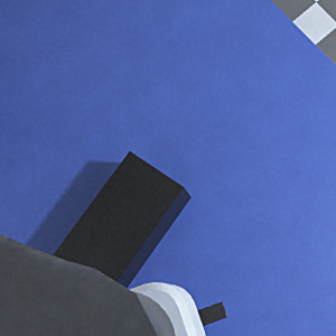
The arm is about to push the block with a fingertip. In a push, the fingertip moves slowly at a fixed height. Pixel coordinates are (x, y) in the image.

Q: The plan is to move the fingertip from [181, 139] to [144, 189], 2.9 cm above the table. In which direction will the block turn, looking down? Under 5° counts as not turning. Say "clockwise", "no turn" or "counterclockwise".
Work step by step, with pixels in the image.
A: In the image, it goes mostly down.
The center of mass is at [123, 227]. Projected to the push's height, it's at [118, 225].
The push's line passes through the center of mass.
Pushing down, through the center of mass, slides it with almost no turn.
Answer: no turn
